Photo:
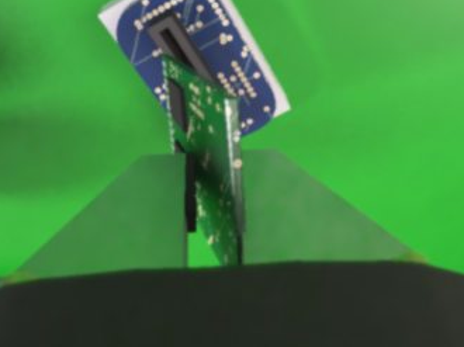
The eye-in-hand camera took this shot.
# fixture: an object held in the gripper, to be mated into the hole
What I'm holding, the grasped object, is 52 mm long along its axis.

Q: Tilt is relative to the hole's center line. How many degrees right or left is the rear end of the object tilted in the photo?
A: 12° right.
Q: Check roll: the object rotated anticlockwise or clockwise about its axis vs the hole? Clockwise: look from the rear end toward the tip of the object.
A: Clockwise
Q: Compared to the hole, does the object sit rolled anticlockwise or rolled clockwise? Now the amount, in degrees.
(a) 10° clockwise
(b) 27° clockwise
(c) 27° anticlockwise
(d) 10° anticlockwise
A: b
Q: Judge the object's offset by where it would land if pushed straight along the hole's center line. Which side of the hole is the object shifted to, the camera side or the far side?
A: The far side, 3.6 mm.
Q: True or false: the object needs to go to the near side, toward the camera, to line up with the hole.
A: True
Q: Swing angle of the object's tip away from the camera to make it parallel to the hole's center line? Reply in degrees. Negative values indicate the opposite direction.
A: -18
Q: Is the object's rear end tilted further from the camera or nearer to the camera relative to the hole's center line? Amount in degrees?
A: Nearer, 18°
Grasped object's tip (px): (172, 120)
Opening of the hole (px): (197, 80)
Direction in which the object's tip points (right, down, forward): [-0.23, -0.22, 0.95]
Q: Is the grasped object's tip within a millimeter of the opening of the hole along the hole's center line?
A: No
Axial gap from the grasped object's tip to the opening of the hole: 13.5 mm
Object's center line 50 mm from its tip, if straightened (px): (163, 288)
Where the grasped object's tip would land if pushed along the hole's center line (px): (173, 92)
